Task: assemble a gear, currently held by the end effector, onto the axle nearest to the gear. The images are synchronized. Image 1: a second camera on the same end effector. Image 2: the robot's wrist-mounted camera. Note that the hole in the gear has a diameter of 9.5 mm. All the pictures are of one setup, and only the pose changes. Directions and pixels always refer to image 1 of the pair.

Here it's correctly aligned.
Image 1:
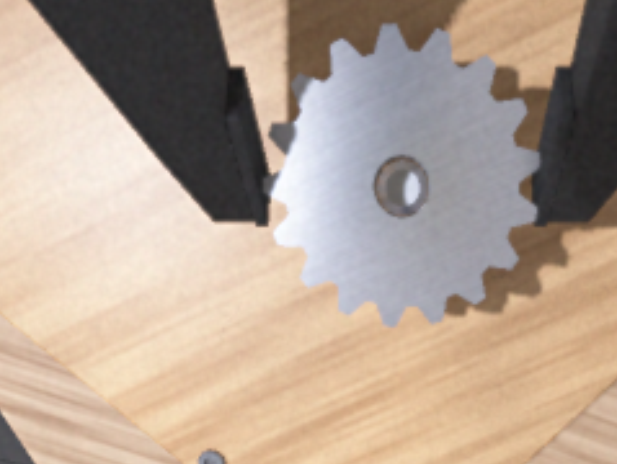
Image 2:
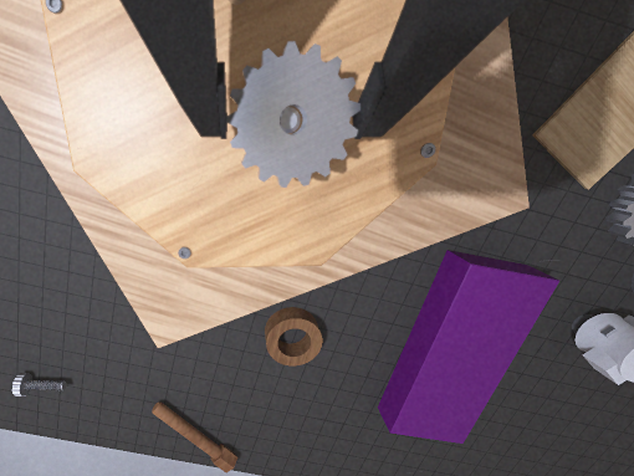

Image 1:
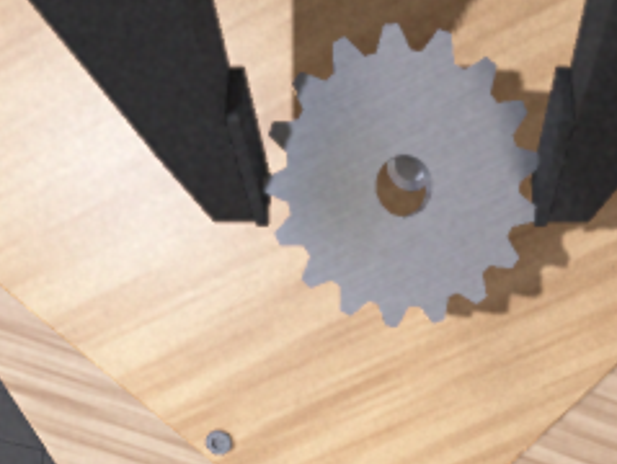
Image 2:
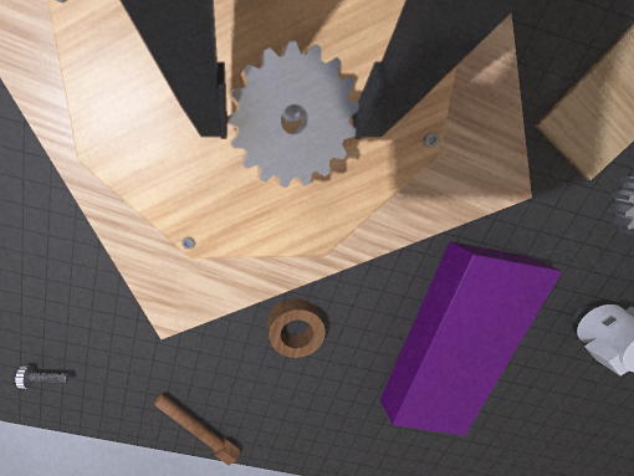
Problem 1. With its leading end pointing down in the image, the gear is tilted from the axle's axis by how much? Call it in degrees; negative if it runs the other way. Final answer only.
+0.5
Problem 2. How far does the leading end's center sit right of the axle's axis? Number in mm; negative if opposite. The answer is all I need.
-2
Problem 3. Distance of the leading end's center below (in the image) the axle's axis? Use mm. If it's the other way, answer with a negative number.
+4
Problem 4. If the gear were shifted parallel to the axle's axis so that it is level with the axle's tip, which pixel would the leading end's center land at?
(399, 188)

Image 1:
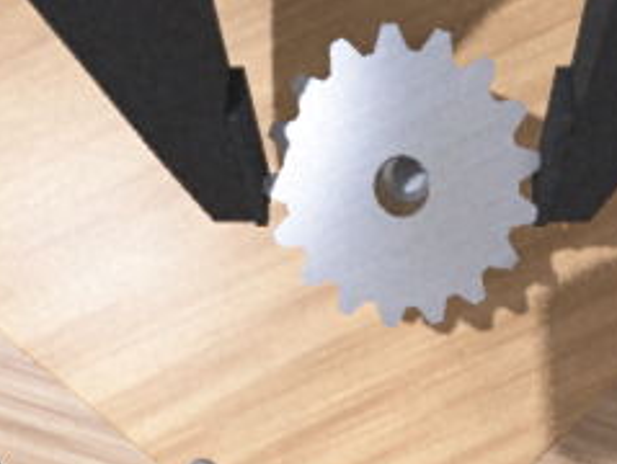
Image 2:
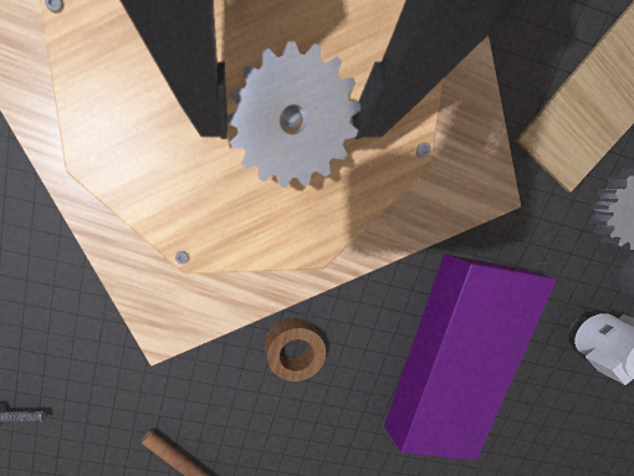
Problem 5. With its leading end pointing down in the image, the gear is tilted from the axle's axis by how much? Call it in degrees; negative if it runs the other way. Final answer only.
-6.7
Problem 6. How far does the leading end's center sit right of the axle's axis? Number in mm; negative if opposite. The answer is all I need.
-1
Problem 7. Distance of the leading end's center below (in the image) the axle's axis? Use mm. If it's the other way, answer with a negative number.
+3
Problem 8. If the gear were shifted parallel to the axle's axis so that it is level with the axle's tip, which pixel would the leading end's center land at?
(401, 190)

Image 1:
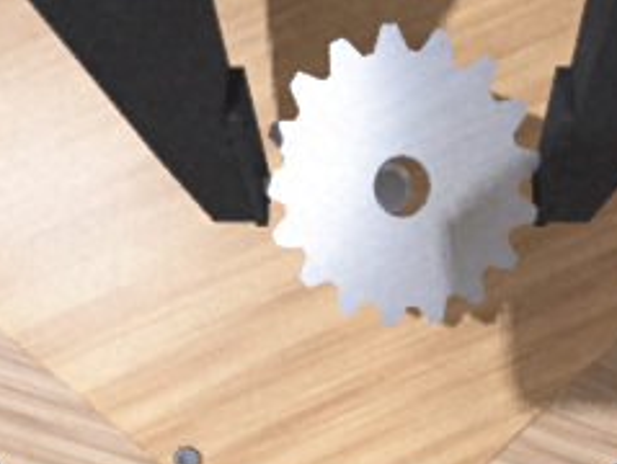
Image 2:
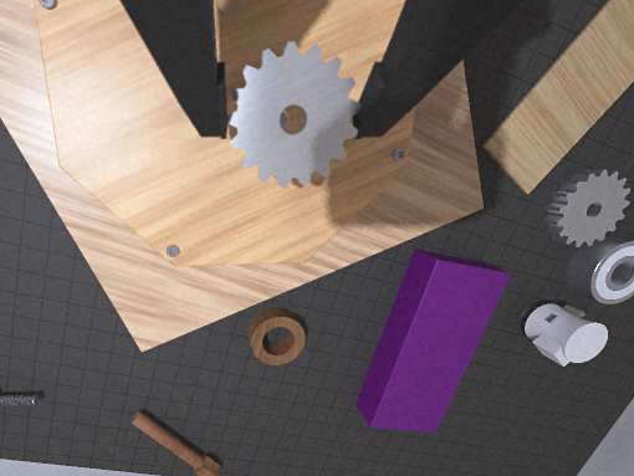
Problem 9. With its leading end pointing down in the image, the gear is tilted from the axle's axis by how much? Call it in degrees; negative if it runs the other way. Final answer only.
-3.3
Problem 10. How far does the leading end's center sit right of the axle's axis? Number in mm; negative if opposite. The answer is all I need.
+1
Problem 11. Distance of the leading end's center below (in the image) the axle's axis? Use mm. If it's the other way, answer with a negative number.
+1
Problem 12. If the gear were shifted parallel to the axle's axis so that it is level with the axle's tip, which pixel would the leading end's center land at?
(395, 192)
